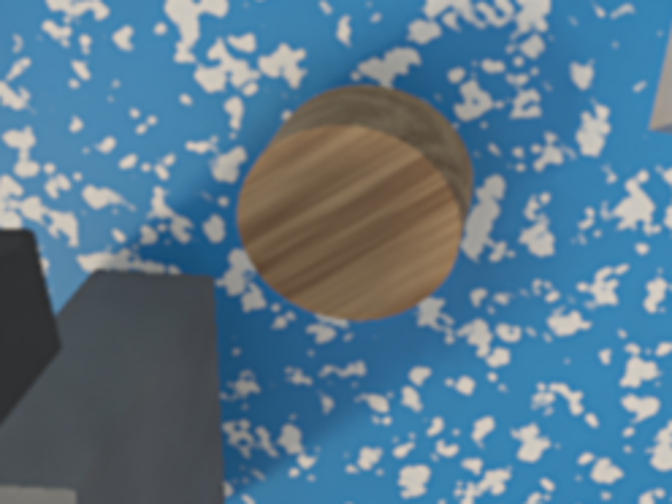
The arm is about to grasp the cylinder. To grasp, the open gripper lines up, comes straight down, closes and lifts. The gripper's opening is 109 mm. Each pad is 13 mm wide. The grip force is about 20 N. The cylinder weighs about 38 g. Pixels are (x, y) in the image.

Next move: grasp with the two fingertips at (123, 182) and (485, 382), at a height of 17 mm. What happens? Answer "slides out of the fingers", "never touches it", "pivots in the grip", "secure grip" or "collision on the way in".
slides out of the fingers
